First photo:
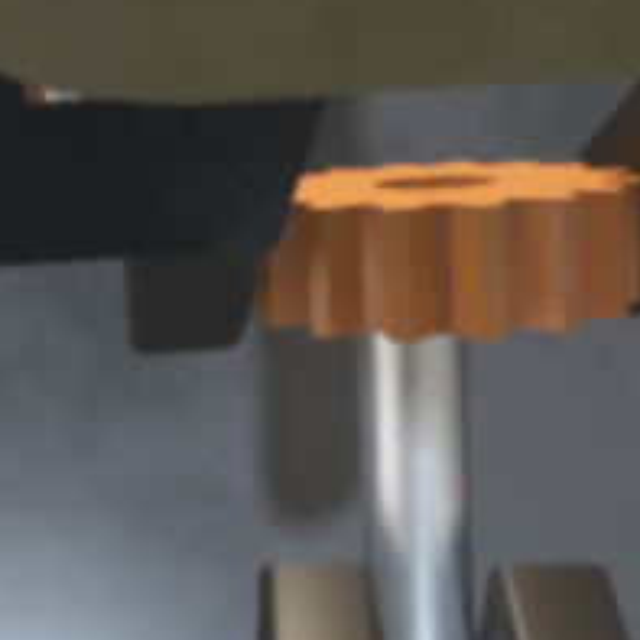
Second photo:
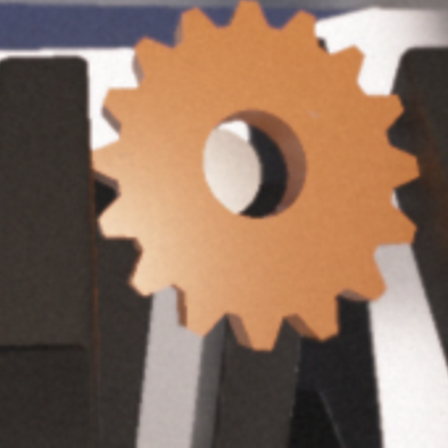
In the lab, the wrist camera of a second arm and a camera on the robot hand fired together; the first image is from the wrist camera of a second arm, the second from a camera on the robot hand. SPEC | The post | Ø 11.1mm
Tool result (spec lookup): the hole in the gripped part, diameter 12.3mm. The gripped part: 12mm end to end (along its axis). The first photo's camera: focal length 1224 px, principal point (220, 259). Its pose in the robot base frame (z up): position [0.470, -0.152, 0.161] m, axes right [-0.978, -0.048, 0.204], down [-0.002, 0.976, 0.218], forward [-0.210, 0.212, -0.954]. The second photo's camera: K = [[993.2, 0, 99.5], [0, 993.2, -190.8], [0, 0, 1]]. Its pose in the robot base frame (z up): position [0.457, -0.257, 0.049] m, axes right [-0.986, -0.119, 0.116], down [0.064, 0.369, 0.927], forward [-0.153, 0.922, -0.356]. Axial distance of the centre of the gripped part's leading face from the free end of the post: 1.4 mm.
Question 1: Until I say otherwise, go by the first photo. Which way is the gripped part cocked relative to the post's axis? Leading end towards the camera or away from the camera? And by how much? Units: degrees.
0°
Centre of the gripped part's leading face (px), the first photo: (437, 297)
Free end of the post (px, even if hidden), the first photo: (410, 312)
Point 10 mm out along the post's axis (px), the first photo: (407, 214)
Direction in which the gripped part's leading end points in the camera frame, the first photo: [0.06, 0.99, 0.16]
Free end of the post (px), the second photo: (217, 171)
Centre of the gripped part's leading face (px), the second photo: (240, 172)
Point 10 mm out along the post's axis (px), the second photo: (228, 163)
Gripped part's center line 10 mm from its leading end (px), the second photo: (252, 164)
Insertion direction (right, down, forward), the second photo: [-0.02, 0.43, 0.90]
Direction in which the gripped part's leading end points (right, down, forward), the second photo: [-0.02, 0.43, 0.90]
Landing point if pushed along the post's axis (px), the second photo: (238, 173)
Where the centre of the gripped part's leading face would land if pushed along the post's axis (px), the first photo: (437, 311)
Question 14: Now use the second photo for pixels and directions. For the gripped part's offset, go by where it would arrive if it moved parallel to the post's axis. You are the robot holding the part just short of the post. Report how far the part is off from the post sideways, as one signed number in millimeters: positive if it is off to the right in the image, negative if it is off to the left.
+3 mm
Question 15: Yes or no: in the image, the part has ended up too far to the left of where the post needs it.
No
